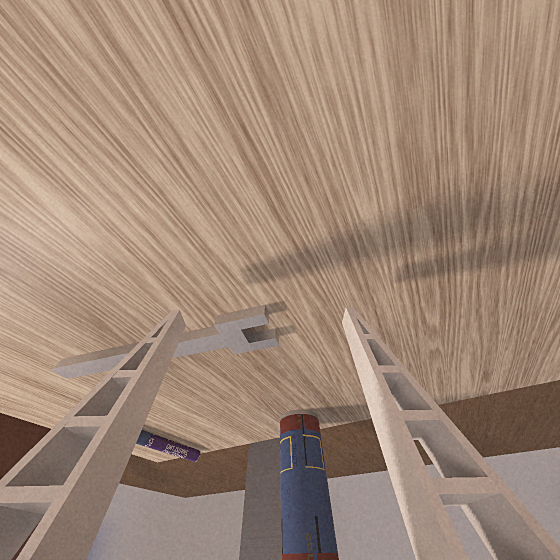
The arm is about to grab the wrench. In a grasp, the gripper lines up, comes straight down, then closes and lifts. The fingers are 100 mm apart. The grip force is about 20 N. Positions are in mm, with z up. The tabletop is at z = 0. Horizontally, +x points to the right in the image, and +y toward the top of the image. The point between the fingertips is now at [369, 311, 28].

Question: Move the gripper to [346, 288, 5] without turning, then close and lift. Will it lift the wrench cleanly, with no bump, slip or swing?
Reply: Yes.

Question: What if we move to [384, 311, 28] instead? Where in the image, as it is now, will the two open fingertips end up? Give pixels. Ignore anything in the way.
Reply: [207, 317] and [367, 315]

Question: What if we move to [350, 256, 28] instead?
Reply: [177, 368] and [305, 365]
